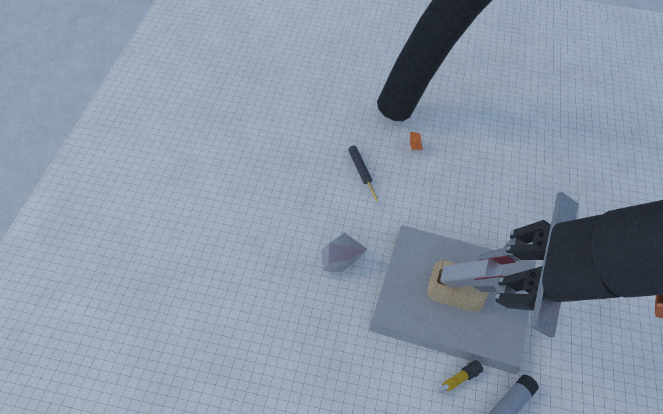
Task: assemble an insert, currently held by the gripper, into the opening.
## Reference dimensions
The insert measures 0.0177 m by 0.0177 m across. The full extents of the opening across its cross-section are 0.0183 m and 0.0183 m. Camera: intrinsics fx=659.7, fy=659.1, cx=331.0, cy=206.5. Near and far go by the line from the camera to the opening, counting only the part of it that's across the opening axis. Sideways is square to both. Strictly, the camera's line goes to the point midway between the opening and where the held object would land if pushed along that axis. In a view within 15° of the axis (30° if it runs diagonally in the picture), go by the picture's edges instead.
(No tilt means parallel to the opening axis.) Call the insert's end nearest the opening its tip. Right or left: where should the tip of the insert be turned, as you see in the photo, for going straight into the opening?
right

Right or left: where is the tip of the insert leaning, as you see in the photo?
left

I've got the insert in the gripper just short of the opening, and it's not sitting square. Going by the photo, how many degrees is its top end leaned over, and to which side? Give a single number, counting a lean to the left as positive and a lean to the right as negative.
-37°

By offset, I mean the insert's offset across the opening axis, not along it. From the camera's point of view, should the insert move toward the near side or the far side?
Toward the far side.

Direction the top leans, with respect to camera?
Toward the camera.

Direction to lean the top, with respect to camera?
Away from the camera.
